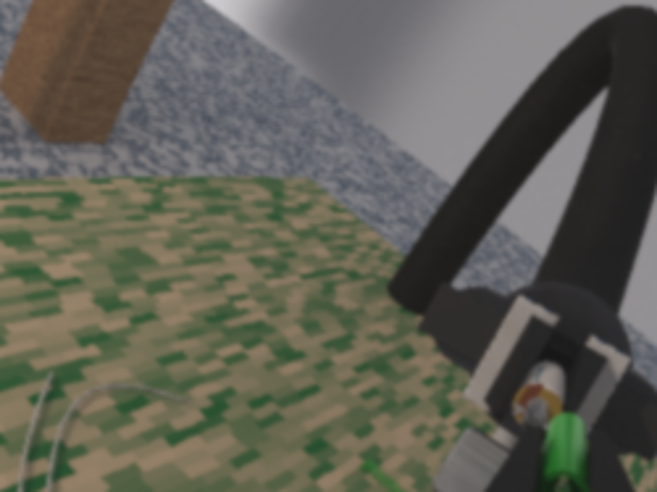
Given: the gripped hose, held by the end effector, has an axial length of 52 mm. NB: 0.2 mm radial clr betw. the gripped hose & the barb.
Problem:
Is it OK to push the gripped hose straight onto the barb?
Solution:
No. Move the gripped hose 8.4 mm left and 0.5 mm toward the bottom of the picture. Then guide it straight on.
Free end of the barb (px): (531, 426)
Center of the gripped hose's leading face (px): (567, 431)
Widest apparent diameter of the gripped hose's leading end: 38 px
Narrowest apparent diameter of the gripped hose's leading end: 37 px
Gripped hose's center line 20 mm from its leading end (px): (565, 450)
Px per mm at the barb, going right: 4.3
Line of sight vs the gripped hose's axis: 11.1°
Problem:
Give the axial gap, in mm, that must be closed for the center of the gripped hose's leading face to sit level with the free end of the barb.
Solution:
Hard to tell when looking along the axis: roughly 3 to 22 mm. A look from the side would settle it.
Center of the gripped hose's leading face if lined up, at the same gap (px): (529, 433)
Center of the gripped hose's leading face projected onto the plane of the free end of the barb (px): (567, 424)
